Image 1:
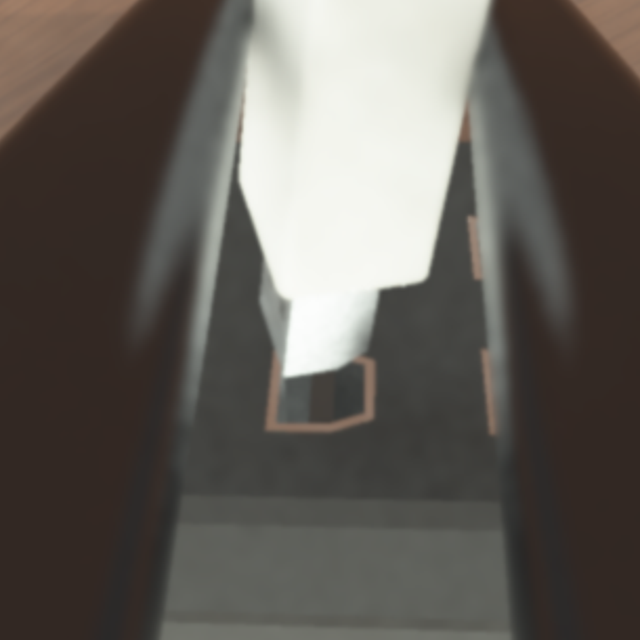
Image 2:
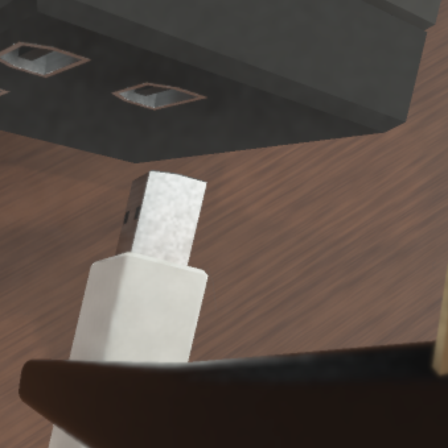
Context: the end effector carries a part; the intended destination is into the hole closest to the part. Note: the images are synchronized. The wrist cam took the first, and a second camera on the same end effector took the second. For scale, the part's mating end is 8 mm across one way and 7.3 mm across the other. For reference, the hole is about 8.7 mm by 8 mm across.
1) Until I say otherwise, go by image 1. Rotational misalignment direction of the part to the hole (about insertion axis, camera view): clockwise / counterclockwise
counterclockwise
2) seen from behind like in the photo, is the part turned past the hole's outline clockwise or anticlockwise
anticlockwise
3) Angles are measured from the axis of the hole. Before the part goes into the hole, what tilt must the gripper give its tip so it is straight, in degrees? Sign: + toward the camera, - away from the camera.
+6°
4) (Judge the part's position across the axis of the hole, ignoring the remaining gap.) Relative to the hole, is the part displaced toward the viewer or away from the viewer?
Toward the viewer
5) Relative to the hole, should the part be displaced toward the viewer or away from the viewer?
Away from the viewer
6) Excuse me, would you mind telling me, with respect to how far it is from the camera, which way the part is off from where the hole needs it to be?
Too near the camera
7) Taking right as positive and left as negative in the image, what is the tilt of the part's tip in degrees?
-7°
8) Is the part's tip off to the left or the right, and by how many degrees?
The left, 7°
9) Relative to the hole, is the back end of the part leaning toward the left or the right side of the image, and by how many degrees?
Toward the right side, 7 degrees
